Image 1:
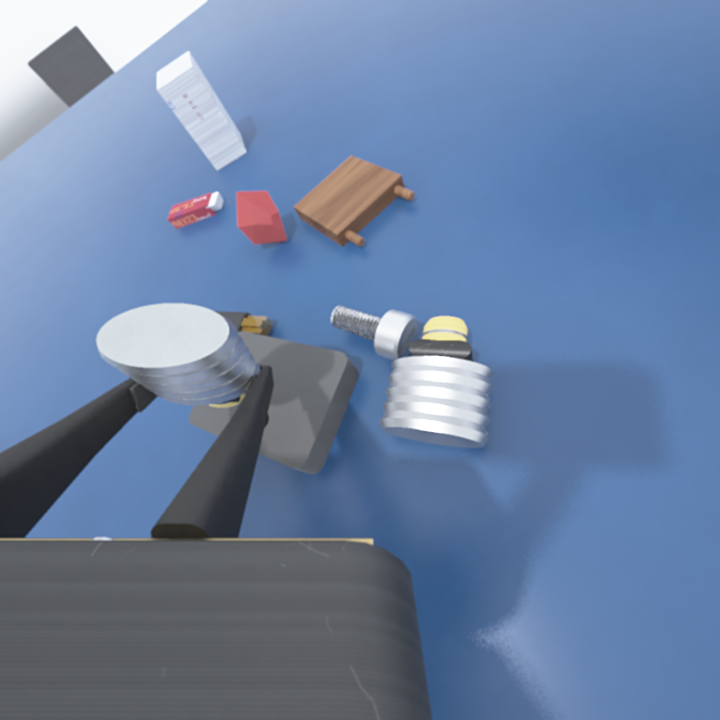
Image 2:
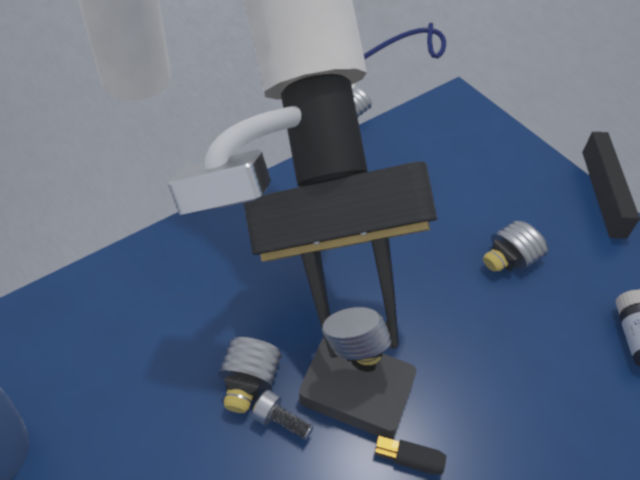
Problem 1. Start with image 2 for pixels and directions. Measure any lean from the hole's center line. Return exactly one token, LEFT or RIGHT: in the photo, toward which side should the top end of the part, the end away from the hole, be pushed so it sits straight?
RIGHT
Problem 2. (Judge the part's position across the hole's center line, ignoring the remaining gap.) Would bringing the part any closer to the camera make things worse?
Yes
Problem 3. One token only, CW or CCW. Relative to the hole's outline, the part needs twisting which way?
CW
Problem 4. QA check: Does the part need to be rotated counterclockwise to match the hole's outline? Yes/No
No
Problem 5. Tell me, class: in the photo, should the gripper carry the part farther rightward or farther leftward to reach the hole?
It should carry it farther leftward.
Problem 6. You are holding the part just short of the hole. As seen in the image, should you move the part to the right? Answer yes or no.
No
